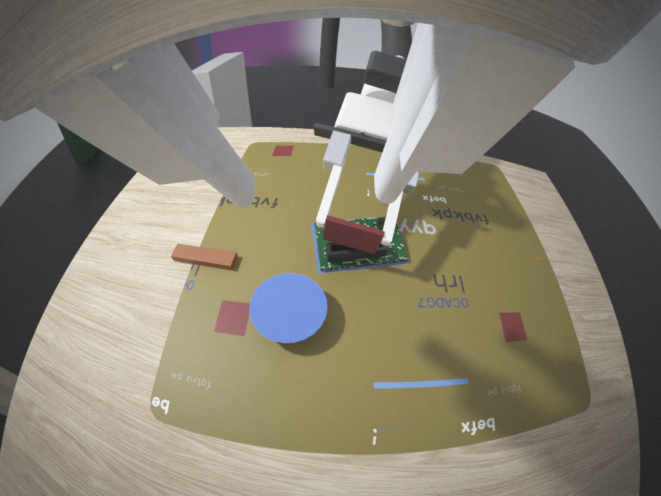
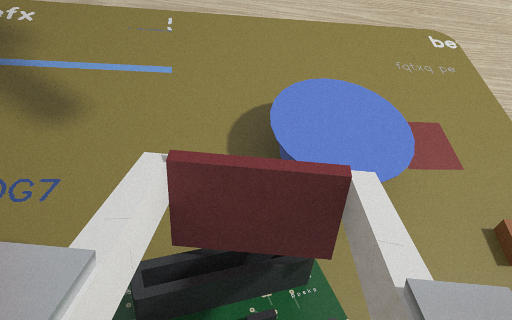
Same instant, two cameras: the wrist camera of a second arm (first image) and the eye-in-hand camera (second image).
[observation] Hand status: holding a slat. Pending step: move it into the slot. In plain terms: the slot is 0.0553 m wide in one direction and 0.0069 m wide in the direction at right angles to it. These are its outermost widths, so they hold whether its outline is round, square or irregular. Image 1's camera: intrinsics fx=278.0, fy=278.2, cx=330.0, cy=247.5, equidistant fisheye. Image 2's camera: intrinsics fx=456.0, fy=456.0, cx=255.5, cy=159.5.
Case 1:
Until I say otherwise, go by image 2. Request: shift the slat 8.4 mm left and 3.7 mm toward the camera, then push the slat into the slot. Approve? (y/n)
No. Swing the slat's tail end 2° right and 2° toward the camera, pivoting on its leading end. Roll it 23° counterclockwise, as seen from its tail end. Then make that move, and guide it straight in.
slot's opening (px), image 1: (357, 246)
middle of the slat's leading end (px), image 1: (349, 244)
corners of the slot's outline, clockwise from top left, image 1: (330, 245), (382, 240), (384, 246), (331, 251)
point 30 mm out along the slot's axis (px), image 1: (362, 229)
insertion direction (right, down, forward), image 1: [-0.06, 0.50, 0.86]
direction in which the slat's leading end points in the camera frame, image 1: [-0.09, 0.46, 0.88]
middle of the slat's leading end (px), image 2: (251, 247)
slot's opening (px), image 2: (225, 260)
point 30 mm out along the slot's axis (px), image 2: (231, 197)
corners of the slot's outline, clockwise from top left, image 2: (140, 270), (295, 237), (302, 251), (144, 287)
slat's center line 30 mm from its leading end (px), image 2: (257, 179)
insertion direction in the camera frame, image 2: [-0.10, 0.76, 0.64]
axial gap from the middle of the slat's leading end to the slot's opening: 4.3 mm
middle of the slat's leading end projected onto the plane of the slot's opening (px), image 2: (250, 255)
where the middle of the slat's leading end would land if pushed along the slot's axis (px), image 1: (348, 247)
